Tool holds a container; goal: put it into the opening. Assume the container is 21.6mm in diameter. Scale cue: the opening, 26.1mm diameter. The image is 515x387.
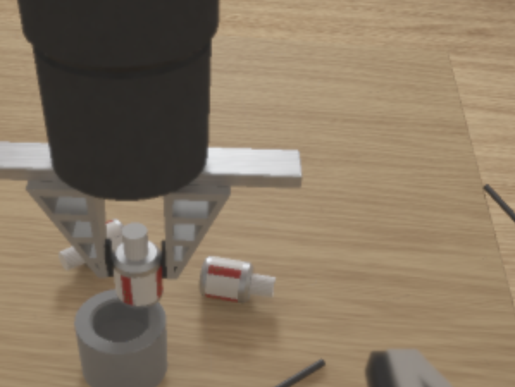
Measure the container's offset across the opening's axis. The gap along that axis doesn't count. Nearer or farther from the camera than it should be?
farther
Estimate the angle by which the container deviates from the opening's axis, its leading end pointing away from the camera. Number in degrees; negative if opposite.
2
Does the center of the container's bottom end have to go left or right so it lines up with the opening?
left
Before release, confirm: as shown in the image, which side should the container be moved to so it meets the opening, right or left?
Left
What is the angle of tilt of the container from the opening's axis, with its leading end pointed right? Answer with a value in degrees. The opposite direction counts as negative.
1
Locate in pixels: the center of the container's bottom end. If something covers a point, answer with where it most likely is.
[140, 294]
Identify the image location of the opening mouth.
[120, 319]
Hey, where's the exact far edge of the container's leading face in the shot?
[138, 281]
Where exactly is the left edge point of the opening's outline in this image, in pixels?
[91, 321]
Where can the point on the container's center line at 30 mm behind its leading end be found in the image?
[135, 245]
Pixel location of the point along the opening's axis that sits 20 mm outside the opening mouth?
[117, 287]
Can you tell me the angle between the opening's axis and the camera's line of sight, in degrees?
45°
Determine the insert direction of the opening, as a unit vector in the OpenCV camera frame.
[-0.01, 0.67, 0.74]
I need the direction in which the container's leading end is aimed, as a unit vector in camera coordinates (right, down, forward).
[0.00, 0.65, 0.76]
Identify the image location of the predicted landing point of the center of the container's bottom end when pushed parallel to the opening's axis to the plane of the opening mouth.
[140, 300]
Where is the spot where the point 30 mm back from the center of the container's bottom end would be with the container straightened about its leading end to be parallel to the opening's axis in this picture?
[136, 244]
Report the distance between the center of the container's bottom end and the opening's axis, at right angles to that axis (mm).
15.2 mm
